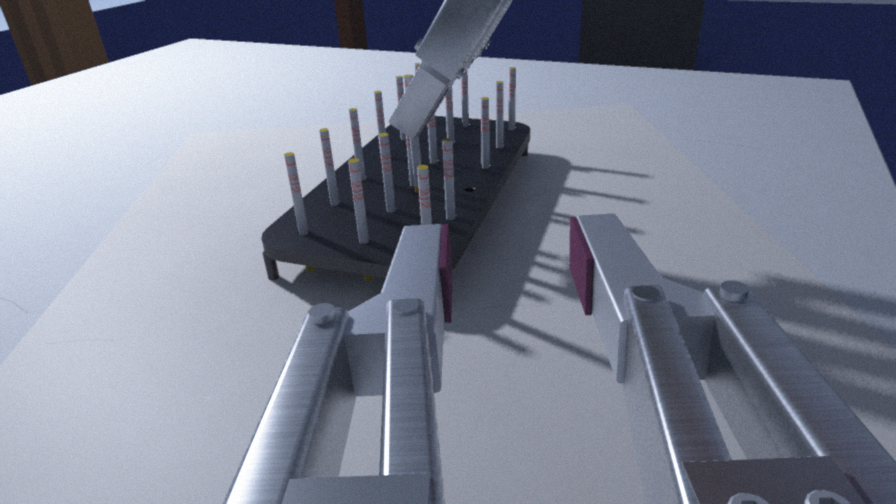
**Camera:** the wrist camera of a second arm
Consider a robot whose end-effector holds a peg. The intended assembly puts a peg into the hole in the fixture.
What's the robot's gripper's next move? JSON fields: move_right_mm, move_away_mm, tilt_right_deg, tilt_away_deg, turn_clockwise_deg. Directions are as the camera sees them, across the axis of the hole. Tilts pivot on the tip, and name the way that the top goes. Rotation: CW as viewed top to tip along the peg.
{"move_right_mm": 24.4, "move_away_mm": 1.7, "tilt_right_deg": 1, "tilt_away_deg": 0, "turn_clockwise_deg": 0}
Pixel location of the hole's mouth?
(469, 189)
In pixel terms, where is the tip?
(419, 190)
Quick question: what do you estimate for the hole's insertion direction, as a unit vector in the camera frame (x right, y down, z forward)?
[0.04, 0.86, 0.51]
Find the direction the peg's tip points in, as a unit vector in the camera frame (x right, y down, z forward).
[0.06, 0.86, 0.51]
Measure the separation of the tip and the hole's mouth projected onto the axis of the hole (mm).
1.4 mm
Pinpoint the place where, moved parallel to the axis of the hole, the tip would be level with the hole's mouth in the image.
(419, 193)
